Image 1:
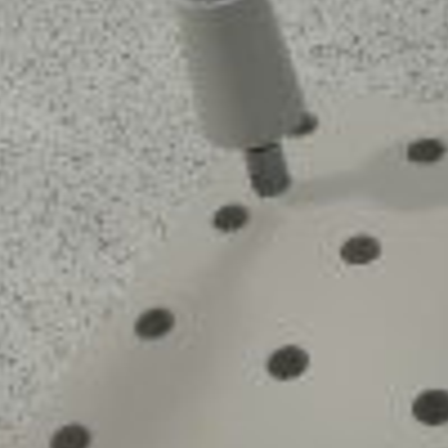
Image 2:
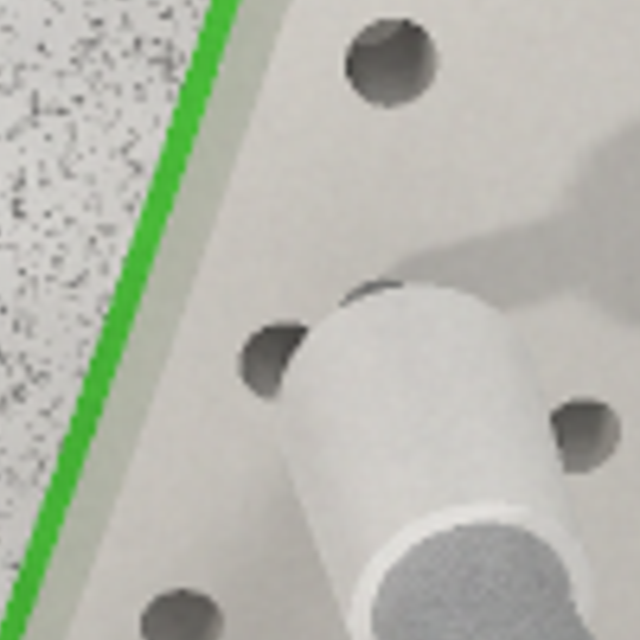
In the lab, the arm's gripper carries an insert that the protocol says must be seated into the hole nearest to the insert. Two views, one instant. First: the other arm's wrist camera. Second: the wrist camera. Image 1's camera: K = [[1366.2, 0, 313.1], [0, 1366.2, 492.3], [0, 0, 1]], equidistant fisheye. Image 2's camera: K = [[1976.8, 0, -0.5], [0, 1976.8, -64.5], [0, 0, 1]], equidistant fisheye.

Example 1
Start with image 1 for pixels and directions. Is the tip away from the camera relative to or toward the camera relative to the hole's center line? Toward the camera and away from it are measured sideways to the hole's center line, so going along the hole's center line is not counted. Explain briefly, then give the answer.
Image 1: tip at (271,184), hole at (230,217)
Image 2: tip at (379,319), hole at (283,362)
Let g be the gap along the axis, d the offset away from image 1's camera, and s the offset to the right in image 1
s ≈ 8.8 mm
In image 1 it looks 3.4 mm out along the axis: 0.74 g + 0.67 d - 0.02 s = 3.4
In image 2 it looks -1.9 mm out along the axis: 0.45 g - 0.87 d - 0.2 s = -1.9
Solving: g = 3.2 mm, d = 1.8 mm
Final answer: Away

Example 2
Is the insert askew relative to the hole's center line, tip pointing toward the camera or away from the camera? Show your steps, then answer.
If it were straight, the insert would be seen about 49° from end-on
It's seen about 51° from end-on
Its tail end leans 51 - 49 = 2° away from the camera, so its tip points toward the camera
Final answer: Toward

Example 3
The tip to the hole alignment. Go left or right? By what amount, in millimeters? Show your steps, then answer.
Tip at (271,184), hole at (230,217)
Gap along the axis ≈ 3.2 mm
Pushed straight in, it lands at (275,197)
Its miss has a component of 48.5 px right
Scale that way ≈ 5.51 px/mm
Offset = 48.5 / 5.51 = 8.8 mm
Final answer: 8.8 mm left
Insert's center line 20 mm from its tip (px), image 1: (248,98)
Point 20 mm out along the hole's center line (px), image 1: (204,136)
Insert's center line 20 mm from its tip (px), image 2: (415,430)
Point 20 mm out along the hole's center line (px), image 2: (305,483)
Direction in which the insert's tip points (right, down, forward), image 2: [0.05, -0.21, 0.98]
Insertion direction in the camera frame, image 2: [0.05, -0.24, 0.97]
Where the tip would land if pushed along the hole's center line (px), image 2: (374,302)
